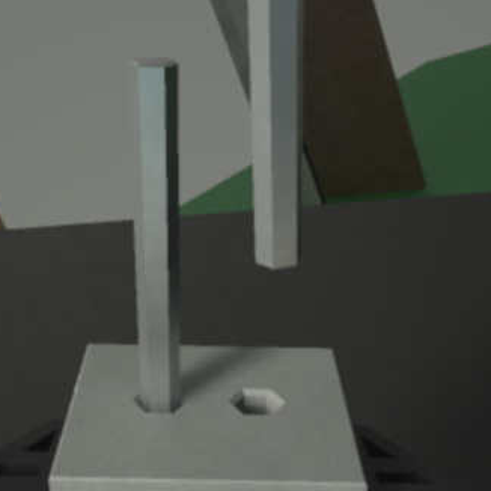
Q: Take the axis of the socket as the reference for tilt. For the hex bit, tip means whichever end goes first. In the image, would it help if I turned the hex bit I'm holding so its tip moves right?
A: No
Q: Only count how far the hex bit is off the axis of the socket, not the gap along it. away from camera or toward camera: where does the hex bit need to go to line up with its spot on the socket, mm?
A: away from camera, 6 mm
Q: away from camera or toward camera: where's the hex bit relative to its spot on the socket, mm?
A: toward camera, 6 mm
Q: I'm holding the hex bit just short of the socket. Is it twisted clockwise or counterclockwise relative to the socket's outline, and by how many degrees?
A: Counterclockwise, 13 degrees.
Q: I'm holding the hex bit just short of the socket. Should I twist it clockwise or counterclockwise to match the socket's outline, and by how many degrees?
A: Clockwise, 13 degrees.
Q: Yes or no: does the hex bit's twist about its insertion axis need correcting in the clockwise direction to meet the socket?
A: Yes
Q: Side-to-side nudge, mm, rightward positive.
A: -2 mm
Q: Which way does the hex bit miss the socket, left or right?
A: right
